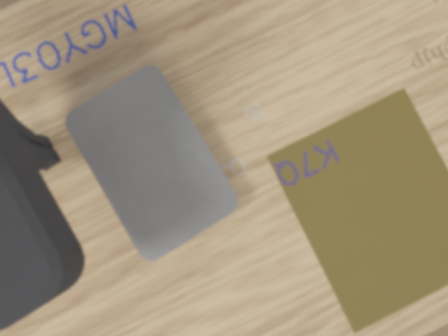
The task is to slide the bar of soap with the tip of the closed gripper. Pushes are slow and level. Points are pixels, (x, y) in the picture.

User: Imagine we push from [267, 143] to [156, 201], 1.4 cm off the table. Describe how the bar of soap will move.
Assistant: It slides, and turns clockwise by about 30° (seen from above).
